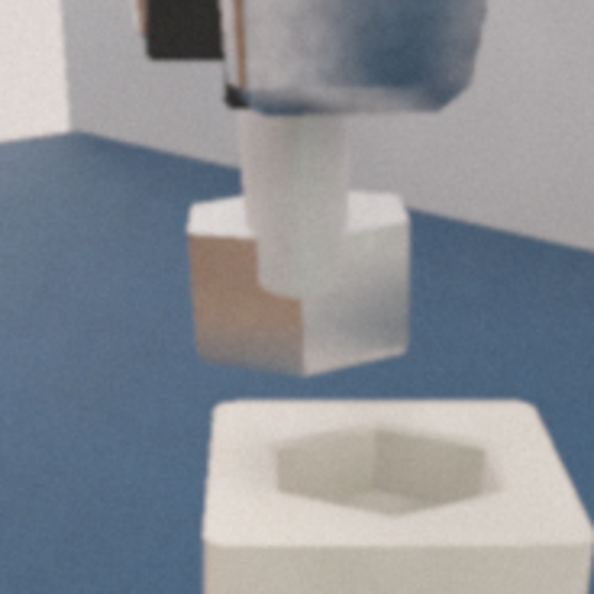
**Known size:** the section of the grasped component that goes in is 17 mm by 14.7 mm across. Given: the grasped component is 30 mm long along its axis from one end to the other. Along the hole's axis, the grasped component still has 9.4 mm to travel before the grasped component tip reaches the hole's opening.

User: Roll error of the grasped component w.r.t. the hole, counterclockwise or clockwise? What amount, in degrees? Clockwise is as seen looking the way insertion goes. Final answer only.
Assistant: 0°
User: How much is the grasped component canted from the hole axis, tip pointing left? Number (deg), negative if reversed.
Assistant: -3
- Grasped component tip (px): (301,341)
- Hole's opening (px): (385,465)
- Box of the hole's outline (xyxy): [276, 425, 500, 511]
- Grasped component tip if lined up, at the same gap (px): (390,341)
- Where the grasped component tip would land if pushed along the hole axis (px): (299,464)
